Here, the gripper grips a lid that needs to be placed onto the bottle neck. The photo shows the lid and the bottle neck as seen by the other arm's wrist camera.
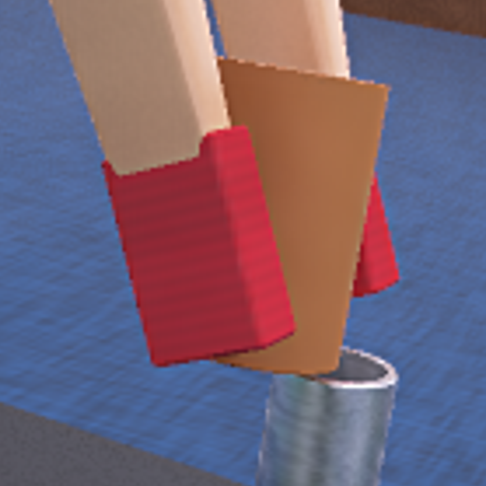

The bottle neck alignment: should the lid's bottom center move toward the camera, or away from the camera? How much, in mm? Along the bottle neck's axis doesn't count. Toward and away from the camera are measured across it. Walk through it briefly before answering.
Bottom at (251, 353), bottle neck at (336, 364)
Gap along the axis ≈ 1.7 mm
Pushed straight on, it lands at (248, 368)
Its miss has a component of 18.3 px toward the camera
Scale that way ≈ 2.8 px/mm
Offset = 18.3 / 2.8 = 6.5 mm
Final answer: 6.5 mm away
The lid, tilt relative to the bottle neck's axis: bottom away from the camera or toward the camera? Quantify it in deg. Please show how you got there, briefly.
If it were straight, the lid would be seen about 72° from end-on
It's seen about 79° from end-on
Its top leans 79 - 72 = 7° away from the camera, so its bottom points toward the camera
Final answer: 7 deg toward
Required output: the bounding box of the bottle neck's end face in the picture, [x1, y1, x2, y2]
[275, 343, 398, 386]
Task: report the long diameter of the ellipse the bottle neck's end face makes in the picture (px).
124
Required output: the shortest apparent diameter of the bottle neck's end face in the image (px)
38
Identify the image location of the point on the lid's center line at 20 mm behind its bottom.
(283, 171)
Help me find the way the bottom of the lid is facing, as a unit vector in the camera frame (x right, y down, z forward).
[-0.17, 0.97, 0.17]
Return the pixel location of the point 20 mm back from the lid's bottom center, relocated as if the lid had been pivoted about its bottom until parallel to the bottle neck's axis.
(279, 173)
